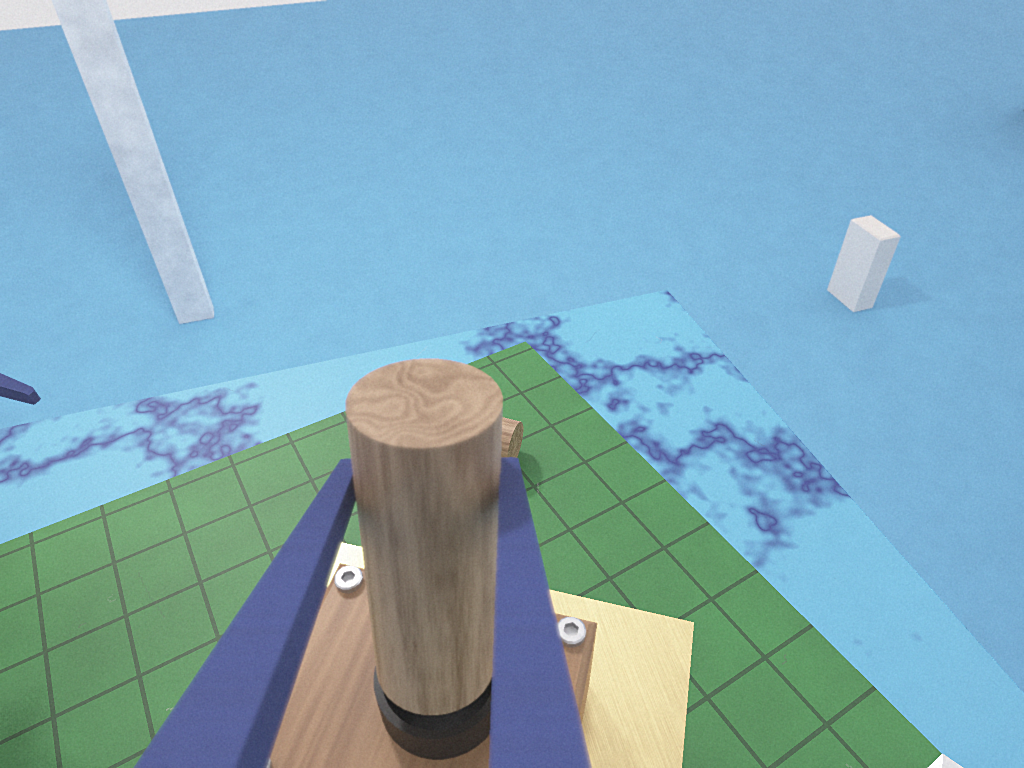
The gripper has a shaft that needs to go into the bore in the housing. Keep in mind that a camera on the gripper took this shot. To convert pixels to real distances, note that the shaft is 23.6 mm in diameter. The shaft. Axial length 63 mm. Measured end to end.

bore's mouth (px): (438, 671)
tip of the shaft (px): (436, 659)
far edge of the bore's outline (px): (430, 621)
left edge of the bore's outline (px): (381, 684)
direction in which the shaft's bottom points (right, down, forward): [-0.03, 0.83, 0.55]
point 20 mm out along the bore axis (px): (430, 621)
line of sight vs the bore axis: 27.1 degrees
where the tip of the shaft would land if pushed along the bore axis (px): (439, 680)
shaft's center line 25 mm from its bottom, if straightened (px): (424, 590)

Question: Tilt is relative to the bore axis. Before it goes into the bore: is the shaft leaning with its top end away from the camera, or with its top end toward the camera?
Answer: away

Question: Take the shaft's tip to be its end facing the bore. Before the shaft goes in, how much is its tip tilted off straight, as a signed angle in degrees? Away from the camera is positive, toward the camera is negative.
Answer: -7.4°

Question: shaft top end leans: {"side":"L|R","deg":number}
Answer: {"side":"R","deg":4.1}

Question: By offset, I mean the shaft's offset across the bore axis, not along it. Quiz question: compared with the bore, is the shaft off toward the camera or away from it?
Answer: Toward it
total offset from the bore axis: 1.8 mm
